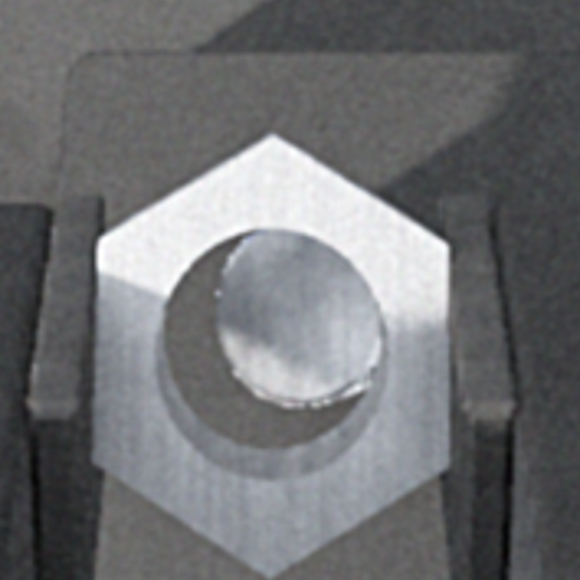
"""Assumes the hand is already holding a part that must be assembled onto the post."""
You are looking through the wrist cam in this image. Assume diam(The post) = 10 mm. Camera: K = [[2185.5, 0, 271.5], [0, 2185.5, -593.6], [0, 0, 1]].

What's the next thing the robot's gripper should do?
Tilt the part's back end 5° left and 6° up in the image, pivoting on its leading end. Shift the part 1 mm up in the image. Then slide it straight on.
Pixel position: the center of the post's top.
[301, 309]
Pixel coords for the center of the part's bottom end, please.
[272, 330]
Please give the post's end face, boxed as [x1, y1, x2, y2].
[216, 218, 387, 403]
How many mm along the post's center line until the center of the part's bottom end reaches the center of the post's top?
Can't tell exactly when looking along the axis: probably 8 to 22 mm. A side view would help.
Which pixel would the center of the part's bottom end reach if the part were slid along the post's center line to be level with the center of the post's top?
[294, 331]
